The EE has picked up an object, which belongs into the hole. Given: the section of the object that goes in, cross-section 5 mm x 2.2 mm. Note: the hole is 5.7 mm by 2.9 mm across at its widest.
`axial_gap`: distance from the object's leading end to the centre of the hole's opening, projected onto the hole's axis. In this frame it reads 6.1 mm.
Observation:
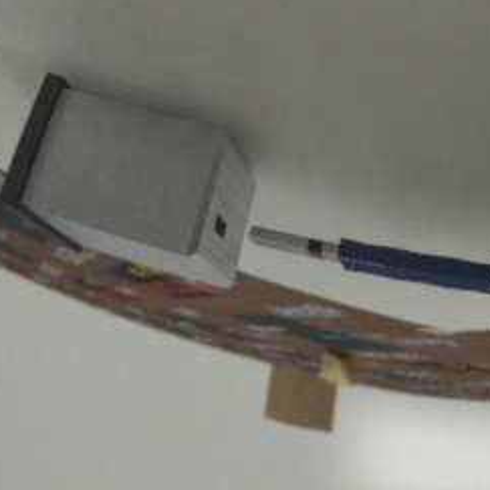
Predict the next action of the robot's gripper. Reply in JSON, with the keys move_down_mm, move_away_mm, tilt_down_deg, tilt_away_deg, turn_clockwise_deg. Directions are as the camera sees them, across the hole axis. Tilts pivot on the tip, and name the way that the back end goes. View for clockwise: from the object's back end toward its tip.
{"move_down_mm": -0.1, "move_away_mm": 0.2, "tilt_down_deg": 0, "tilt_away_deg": 0, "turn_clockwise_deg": 0}
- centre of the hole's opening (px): (220, 226)
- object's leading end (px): (253, 234)
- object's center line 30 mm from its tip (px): (431, 270)
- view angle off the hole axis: 70 degrees
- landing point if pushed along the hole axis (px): (220, 226)
